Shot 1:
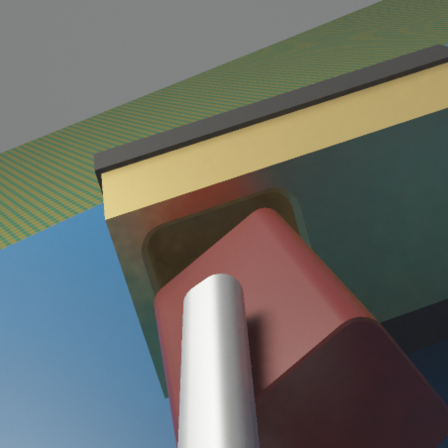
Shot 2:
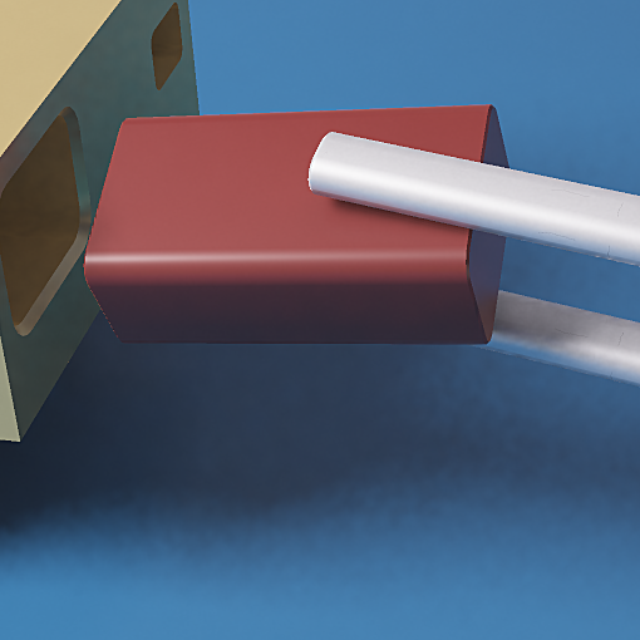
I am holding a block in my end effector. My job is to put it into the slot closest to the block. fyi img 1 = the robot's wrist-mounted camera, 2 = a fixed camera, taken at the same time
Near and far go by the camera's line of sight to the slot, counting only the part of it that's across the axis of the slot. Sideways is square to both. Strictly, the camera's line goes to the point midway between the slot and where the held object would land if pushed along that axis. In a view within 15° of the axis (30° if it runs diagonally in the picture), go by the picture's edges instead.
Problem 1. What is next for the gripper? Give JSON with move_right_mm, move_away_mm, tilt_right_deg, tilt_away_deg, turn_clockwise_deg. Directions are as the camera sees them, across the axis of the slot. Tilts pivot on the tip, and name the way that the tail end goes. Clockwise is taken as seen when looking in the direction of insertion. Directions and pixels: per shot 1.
{"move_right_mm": 1.2, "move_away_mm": -0.4, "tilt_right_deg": -1, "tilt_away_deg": 6, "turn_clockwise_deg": 22}
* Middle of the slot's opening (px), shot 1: (230,259)
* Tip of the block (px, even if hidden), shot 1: (239,288)
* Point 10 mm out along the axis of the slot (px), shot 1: (236,273)
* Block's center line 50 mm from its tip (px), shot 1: (280,370)
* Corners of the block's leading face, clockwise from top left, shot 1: (148,300), (267,202), (328,276), (212,374)
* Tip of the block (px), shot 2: (124,230)
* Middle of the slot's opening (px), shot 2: (46,219)
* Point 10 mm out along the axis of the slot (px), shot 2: (90,223)
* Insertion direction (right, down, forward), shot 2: [-0.96, -0.11, 0.25]
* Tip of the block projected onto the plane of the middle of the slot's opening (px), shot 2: (45,224)
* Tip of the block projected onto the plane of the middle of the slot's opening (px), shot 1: (227,262)
